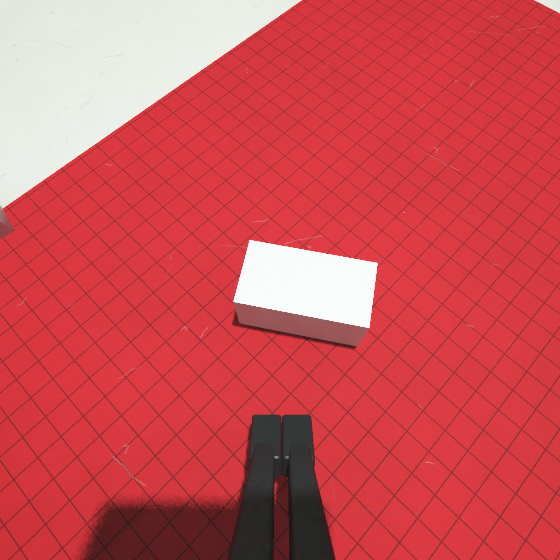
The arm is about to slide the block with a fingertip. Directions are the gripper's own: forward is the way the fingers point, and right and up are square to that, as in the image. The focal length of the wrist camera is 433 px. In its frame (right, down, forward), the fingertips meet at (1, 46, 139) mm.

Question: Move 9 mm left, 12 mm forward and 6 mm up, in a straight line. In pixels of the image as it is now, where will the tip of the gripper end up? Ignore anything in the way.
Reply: (254, 384)

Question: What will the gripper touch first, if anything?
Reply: Nothing

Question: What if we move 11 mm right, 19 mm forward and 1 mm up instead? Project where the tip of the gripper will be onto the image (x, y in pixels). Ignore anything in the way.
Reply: (311, 385)

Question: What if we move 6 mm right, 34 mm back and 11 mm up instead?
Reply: (306, 488)
